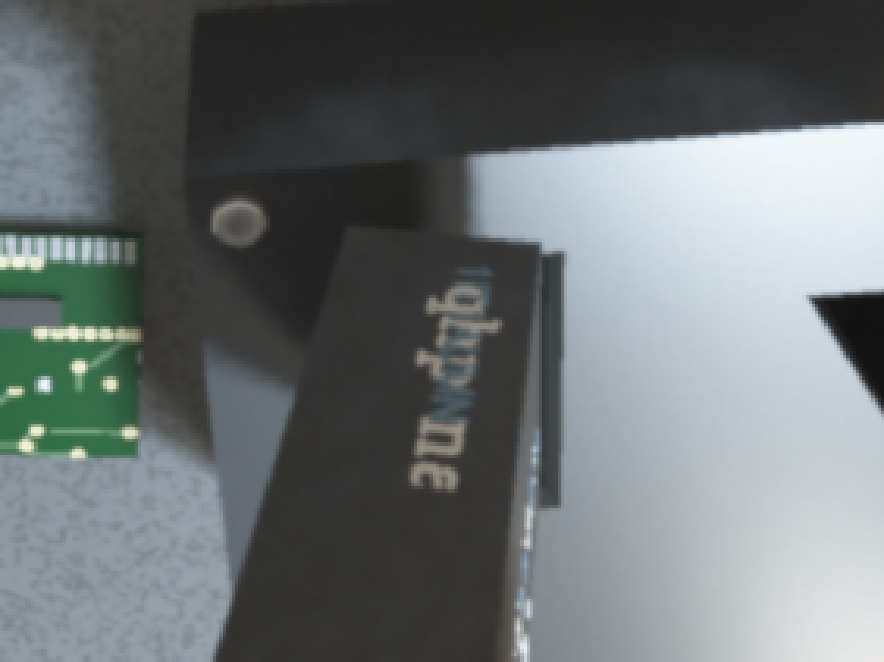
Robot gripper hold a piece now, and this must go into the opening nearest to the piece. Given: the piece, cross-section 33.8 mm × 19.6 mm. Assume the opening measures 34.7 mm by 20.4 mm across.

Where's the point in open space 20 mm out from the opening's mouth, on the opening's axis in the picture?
[486, 535]
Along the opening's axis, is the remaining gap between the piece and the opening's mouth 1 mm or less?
no
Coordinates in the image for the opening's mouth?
[459, 393]
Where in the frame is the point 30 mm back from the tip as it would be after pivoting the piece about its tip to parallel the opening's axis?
[492, 608]
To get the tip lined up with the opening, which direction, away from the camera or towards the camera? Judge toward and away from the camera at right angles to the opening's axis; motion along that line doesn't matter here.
away
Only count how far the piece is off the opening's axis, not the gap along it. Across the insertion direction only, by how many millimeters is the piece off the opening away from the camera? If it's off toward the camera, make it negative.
-12.8 mm
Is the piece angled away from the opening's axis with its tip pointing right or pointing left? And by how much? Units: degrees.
right, 15°
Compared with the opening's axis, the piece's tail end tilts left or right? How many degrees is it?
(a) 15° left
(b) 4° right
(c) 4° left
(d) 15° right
a
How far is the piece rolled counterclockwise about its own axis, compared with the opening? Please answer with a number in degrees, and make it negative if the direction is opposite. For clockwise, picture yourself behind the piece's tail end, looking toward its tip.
0
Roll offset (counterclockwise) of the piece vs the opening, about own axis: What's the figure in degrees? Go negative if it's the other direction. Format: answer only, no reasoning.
0
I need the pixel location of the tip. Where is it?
[446, 363]
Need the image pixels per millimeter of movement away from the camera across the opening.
6.7
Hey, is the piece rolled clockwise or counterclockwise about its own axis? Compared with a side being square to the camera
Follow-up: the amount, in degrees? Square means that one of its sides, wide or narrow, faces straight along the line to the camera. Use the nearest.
counterclockwise, 9°
